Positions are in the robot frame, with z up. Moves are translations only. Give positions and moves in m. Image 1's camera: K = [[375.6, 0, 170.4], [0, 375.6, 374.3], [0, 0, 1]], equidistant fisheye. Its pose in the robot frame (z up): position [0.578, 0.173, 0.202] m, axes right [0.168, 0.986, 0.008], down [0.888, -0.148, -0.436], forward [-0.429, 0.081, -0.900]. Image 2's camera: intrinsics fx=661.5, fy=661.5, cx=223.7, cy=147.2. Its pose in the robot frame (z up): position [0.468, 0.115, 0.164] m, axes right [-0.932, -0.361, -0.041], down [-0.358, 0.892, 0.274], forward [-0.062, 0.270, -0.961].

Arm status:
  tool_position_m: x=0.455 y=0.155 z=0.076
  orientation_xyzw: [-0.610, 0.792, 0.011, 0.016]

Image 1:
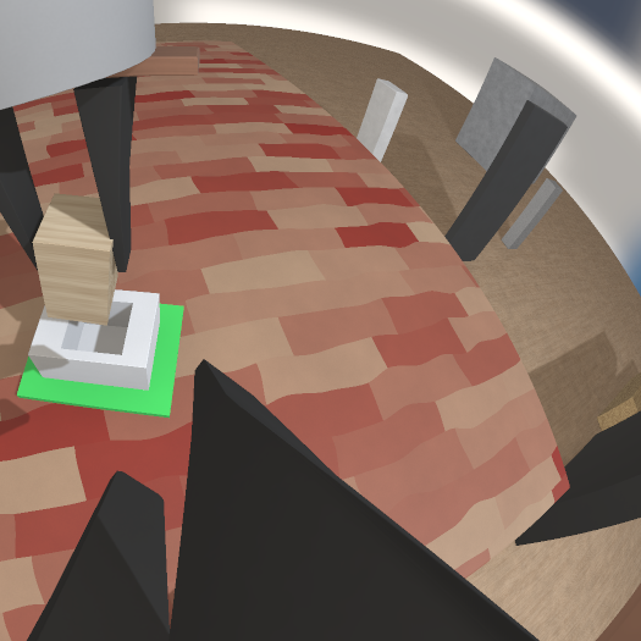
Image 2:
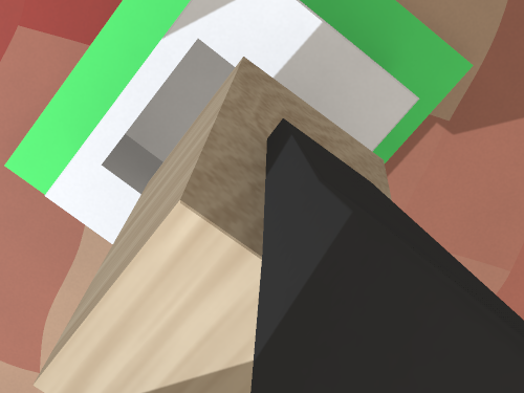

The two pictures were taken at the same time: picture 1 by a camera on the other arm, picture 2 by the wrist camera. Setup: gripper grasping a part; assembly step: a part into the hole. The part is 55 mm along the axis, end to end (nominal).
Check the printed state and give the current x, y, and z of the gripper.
x=0.455 y=0.155 z=0.076
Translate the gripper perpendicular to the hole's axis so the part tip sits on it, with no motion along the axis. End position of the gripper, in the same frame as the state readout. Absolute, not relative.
x=0.464 y=0.160 z=0.076
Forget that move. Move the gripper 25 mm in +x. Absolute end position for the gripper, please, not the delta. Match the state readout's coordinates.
x=0.480 y=0.155 z=0.076
